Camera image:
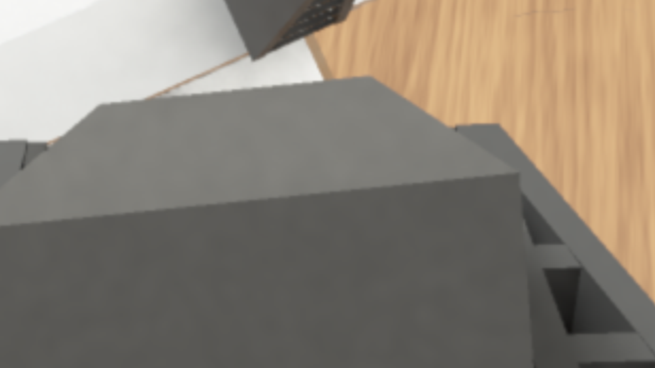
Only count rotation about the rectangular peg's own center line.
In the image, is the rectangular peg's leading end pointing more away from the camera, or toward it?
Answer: Away
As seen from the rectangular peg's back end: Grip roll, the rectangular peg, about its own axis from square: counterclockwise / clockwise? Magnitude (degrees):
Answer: 4° counterclockwise
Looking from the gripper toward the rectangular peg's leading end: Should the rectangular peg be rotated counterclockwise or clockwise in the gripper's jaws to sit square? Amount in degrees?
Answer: 4° clockwise
